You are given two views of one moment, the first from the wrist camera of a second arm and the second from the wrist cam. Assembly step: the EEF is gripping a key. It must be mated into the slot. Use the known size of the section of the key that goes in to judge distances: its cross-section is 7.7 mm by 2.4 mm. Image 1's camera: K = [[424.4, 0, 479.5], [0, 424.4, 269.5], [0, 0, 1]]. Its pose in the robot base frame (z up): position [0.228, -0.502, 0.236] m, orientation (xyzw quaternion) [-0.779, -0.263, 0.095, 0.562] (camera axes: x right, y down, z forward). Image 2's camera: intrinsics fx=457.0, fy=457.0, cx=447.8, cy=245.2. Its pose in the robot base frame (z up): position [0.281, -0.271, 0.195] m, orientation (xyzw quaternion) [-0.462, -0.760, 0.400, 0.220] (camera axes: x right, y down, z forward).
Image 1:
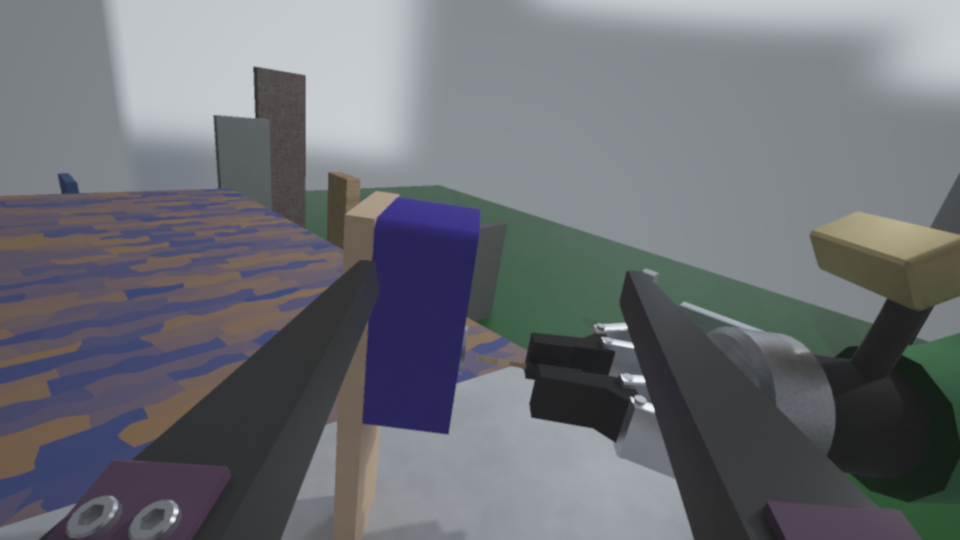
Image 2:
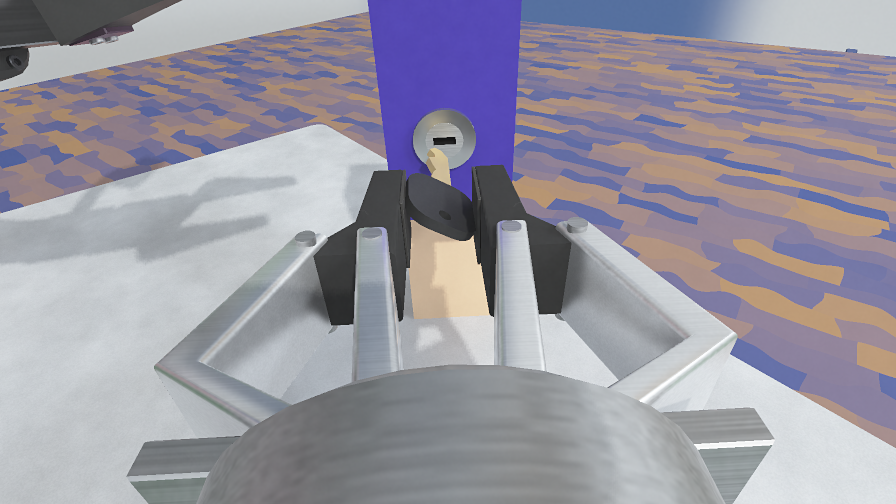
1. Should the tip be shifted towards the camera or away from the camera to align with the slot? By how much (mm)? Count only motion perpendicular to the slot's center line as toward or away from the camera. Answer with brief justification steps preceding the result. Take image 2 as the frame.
Image 2: tip at (435, 151), slot at (444, 141)
Image 1: tip at (476, 357), slot at (464, 349)
Let g be the gap along the axis, d the offset away from image 2's camera, and s the offset to the right in image 2
s ≈ -3.3 mm
In image 2 it looks 3.4 mm out along the axis: 0.39 g + 0.92 d + 0.02 s = 3.4
In image 1 it looks 6.0 mm out along the axis: 1.0 g - 0.02 d - 0.03 s = 6.0
Solving: g = 5.9 mm, d = 1.3 mm
Final answer: Towards, 1.3 mm
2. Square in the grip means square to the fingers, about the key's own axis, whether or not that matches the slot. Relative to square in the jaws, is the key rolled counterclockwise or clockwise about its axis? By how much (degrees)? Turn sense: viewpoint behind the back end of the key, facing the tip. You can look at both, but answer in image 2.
Clockwise, 31°
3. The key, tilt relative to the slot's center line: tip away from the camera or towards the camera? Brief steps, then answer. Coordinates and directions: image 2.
Tip at (435, 151)
30 mm back along its center line: (440, 197)
If it were straight, that would be at (437, 193)
The difference has a component of 5.0 px away from the camera
At about 2.91 px/mm, that's 5.0 / 2.91 = 1.7 mm
Its back end leans asin(1.7 / 30) = 3° that way, so its tip points towards the camera
Final answer: Towards
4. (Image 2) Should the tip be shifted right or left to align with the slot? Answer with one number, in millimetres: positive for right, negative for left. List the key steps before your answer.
Tip at (435, 151), slot at (444, 141)
Gap along the axis ≈ 6.0 mm
Pushed straight in, it lands at (435, 144)
Its miss has a component of 9.1 px left
Scale that way ≈ 2.75 px/mm
Offset = 9.1 / 2.75 = 3.3 mm
Final answer: 3.3
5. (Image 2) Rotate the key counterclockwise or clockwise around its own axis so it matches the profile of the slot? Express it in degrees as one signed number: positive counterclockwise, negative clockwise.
31
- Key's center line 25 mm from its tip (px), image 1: (528, 366)
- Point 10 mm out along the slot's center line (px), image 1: (485, 352)
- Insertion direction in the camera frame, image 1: [-0.99, -0.14, -0.04]
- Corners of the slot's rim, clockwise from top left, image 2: (433, 137), (455, 136), (455, 144), (433, 145)
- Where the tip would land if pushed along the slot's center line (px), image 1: (464, 356)
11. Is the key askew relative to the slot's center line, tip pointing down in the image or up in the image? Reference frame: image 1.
Up
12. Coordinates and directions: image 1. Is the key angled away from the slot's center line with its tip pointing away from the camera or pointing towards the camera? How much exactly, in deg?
Towards, 3°
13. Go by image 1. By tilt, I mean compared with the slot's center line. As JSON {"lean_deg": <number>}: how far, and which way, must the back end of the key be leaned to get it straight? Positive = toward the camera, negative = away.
{"lean_deg": 3}
